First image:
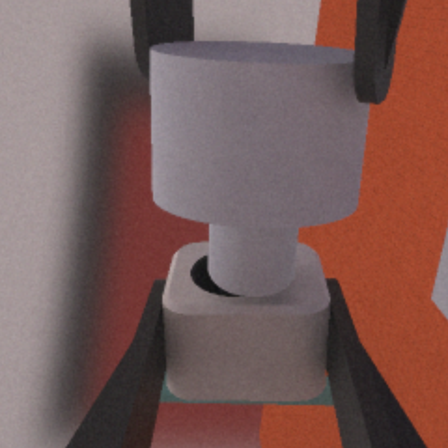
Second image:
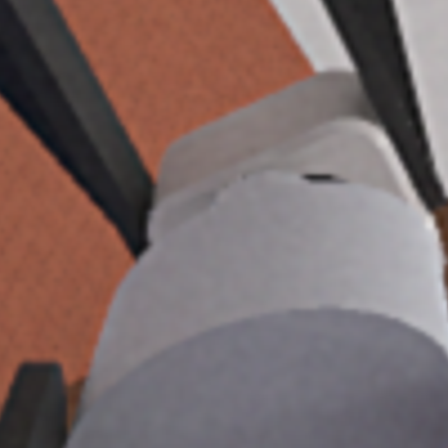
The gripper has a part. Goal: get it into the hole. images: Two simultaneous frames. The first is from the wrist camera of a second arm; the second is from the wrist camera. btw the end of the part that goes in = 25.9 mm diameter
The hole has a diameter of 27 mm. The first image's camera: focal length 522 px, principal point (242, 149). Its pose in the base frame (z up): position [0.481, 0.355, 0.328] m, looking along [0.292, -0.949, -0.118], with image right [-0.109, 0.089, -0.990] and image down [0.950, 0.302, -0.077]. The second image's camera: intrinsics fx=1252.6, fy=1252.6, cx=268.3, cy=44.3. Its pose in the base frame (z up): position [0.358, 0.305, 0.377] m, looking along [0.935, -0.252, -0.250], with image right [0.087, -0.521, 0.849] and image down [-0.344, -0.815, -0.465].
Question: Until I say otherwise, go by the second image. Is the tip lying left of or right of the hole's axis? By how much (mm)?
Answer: left, 6.9 mm

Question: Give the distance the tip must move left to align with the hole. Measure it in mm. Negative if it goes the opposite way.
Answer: -6.9

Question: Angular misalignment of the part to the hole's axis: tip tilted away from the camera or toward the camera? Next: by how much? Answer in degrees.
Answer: 0°

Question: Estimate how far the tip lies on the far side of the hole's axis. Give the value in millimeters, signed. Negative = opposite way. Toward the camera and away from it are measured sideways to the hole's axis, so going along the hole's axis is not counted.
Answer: -4.2

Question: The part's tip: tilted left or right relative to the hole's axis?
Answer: right
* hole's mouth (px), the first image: (236, 270)
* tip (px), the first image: (251, 272)
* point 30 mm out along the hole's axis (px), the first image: (235, 181)
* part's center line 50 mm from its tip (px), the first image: (259, 110)
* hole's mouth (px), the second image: (311, 243)
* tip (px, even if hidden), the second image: (274, 233)
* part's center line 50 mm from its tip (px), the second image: (262, 381)
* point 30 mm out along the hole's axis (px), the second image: (319, 324)
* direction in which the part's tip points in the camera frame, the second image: [0.04, -0.29, 0.96]
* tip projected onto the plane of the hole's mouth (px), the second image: (273, 225)
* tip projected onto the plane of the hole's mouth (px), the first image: (251, 282)
